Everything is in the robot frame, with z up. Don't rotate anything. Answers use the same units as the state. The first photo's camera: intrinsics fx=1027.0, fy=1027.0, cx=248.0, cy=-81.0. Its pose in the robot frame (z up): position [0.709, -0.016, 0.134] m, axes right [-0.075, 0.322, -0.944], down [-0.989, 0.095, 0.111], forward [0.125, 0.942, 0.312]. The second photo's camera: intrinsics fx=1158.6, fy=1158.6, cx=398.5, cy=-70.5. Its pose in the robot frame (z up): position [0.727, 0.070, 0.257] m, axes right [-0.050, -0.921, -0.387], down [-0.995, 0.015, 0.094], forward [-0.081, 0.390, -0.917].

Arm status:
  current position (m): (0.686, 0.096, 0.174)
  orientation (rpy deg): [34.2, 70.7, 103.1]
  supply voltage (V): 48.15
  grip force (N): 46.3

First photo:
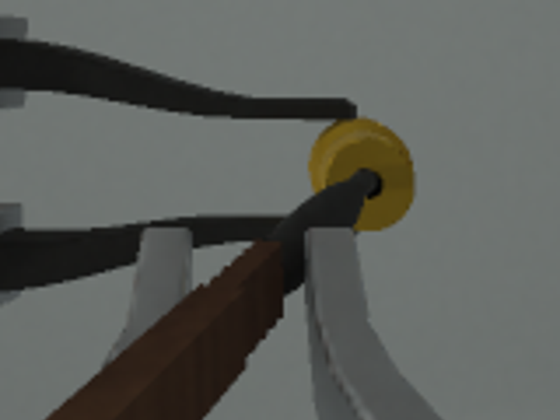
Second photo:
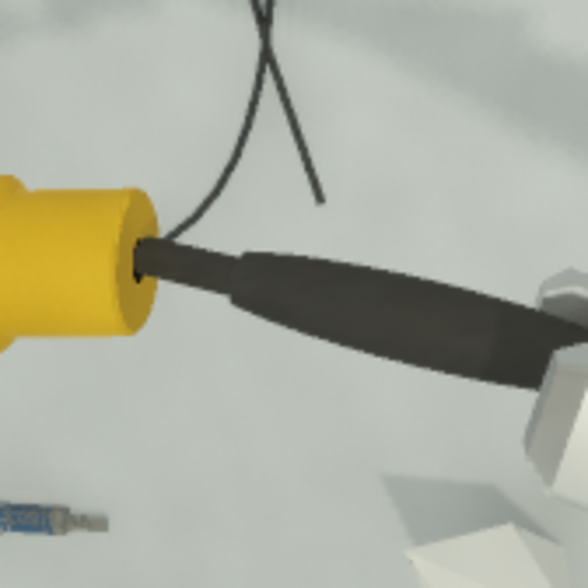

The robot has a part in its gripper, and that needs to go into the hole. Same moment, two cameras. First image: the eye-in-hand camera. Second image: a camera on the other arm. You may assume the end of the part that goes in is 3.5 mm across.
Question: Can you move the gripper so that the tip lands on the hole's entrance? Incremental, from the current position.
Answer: (-0.001, 0.001, 0.000)
